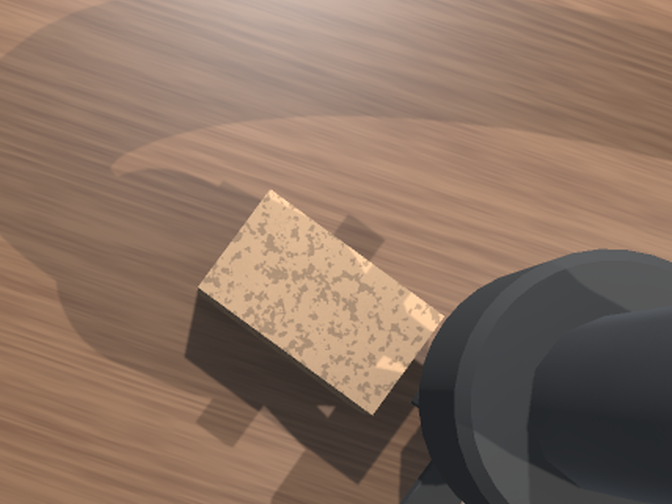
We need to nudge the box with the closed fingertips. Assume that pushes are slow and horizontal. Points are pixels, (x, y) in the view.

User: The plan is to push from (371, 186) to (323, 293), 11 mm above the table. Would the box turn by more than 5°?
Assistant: No.
